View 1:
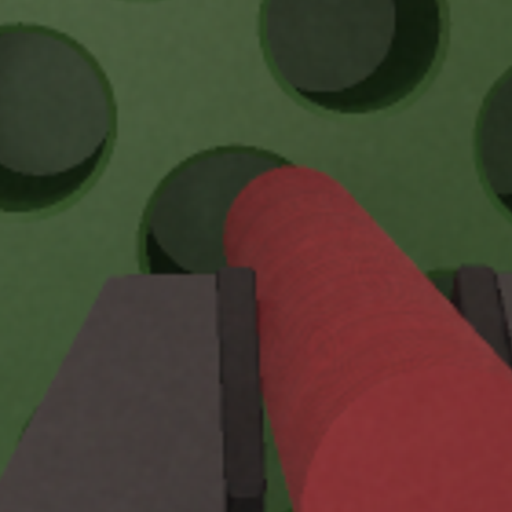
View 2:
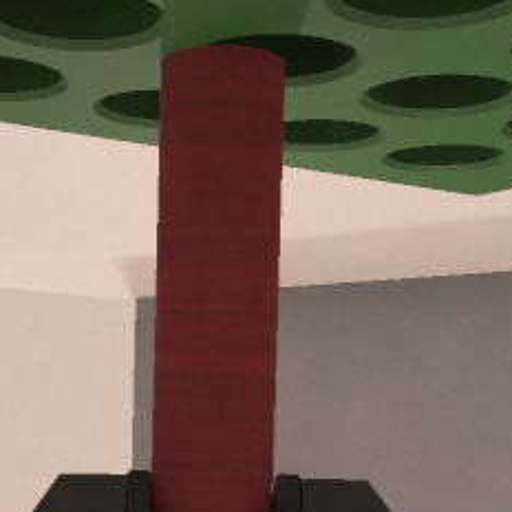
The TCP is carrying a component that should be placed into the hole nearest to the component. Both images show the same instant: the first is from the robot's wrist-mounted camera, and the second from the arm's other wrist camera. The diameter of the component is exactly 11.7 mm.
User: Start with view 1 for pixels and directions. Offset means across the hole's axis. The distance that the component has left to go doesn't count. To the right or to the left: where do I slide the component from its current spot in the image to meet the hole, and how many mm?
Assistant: To the left, 5 mm
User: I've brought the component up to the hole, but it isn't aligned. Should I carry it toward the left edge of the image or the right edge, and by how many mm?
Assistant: The left edge, 5 mm
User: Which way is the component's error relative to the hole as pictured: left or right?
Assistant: Right
